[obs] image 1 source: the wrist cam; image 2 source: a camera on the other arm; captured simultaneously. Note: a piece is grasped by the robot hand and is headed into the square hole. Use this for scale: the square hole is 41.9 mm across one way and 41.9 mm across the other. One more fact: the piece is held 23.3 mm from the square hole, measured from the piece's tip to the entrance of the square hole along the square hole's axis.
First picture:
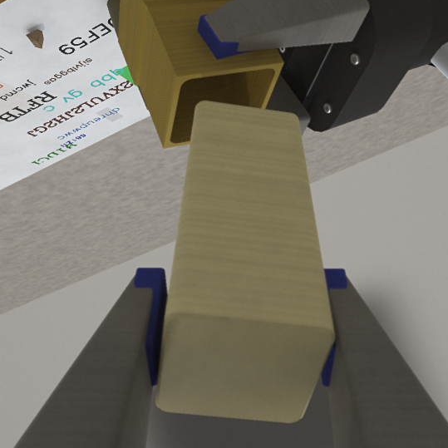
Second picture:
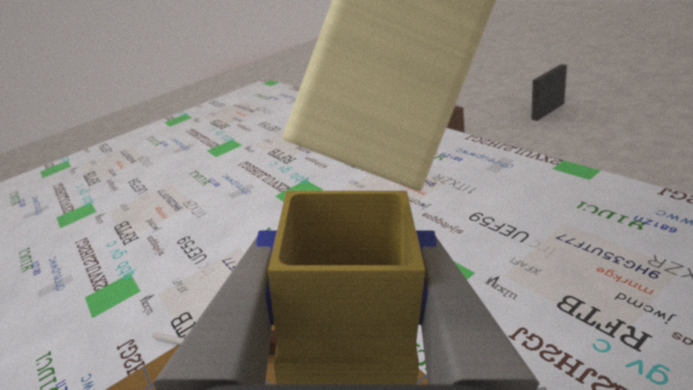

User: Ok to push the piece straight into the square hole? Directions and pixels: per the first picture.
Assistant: Not yet. Swing the piece's rear end 12.9° right and 31.5° to the far side, pivoting on its tip. Then slide it straight in.
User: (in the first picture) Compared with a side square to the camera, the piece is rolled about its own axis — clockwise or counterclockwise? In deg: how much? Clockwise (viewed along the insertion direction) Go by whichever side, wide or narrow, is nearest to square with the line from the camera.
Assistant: 8.8° clockwise
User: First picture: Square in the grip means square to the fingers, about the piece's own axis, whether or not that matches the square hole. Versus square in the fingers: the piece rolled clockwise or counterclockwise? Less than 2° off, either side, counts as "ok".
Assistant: clockwise
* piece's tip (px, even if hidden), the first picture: (240, 150)
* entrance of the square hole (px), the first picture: (221, 107)
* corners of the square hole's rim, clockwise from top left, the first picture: (181, 80), (277, 67), (252, 129), (168, 144)
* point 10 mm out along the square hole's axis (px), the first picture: (229, 125)
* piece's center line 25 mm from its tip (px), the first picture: (240, 185)
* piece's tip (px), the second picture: (346, 164)
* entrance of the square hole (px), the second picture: (346, 225)
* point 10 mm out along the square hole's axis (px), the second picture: (346, 200)
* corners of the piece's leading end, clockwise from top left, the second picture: (283, 140), (289, 142), (393, 182), (420, 192)
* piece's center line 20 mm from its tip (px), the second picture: (369, 104)
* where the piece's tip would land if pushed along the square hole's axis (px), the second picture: (346, 225)
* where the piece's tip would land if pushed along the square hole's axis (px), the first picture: (221, 107)
